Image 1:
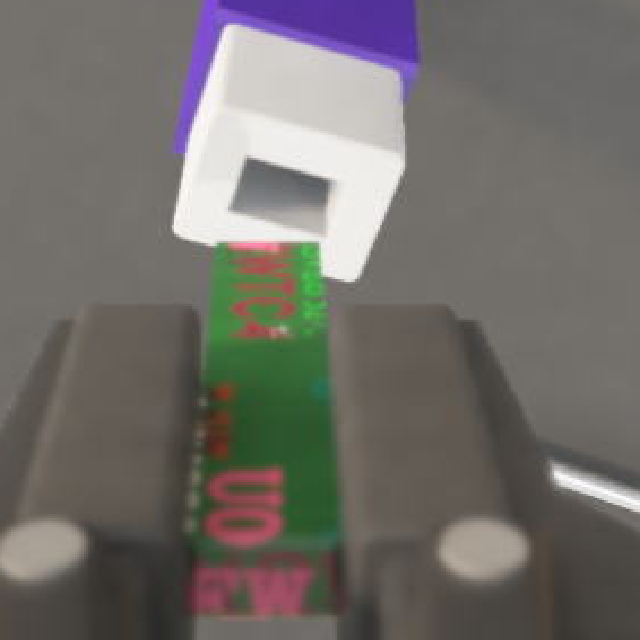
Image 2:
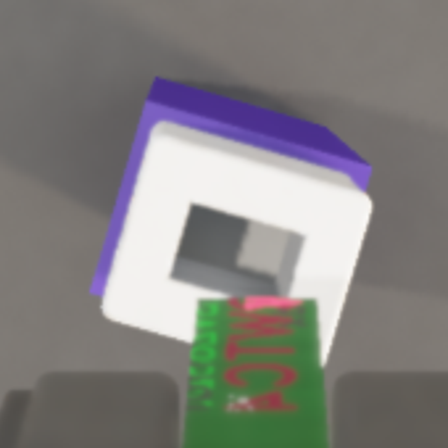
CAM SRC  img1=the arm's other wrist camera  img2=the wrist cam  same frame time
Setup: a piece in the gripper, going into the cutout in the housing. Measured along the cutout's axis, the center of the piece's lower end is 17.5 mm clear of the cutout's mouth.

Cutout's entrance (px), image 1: (287, 198)
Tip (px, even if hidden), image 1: (268, 268)
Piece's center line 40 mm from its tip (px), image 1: (266, 497)
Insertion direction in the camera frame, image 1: [0.04, -0.50, 0.86]
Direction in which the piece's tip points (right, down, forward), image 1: [-0.01, -0.30, 0.96]
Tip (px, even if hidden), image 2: (257, 329)
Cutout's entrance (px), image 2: (236, 256)
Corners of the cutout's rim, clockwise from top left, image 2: (190, 201), (306, 234), (283, 312), (167, 279)
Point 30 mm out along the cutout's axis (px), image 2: (249, 315)
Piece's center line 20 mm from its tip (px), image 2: (256, 441)
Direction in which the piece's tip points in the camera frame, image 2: [-0.01, -0.30, 0.96]
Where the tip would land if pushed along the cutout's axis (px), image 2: (249, 293)
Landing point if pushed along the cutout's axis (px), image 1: (276, 171)

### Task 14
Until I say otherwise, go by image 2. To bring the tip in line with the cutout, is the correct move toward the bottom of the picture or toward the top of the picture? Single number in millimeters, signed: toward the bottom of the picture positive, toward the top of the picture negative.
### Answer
-3.5

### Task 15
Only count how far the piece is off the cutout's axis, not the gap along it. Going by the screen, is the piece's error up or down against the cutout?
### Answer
The error is down on the screen.

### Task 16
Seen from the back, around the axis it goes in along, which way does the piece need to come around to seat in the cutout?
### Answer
Clockwise

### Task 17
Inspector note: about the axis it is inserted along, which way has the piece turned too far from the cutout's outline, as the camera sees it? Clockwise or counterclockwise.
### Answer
counterclockwise

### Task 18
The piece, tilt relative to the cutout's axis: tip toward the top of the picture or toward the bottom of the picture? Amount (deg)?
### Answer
Up, 13 degrees

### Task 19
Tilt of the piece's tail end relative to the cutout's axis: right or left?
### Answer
Left

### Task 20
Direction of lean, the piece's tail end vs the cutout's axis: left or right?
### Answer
Left
